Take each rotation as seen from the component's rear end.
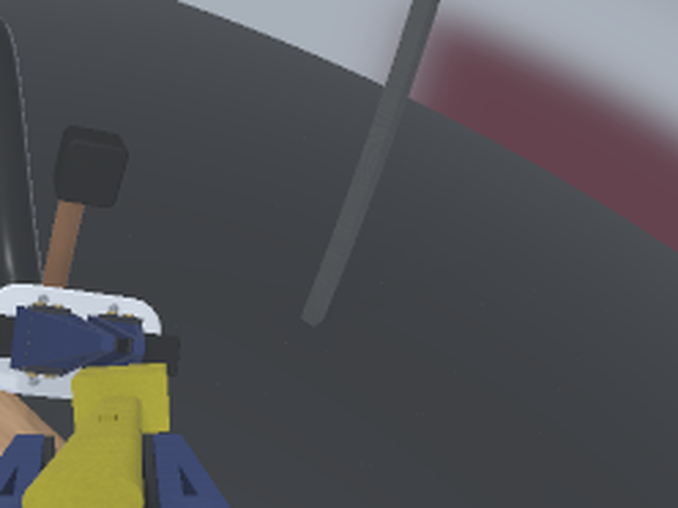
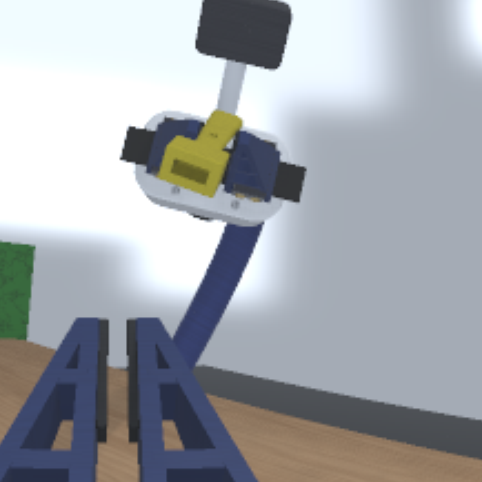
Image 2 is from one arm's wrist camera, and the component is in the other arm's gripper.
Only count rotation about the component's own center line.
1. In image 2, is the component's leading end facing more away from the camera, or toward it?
Toward

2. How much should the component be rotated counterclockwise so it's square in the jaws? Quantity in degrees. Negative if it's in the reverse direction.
-4.7
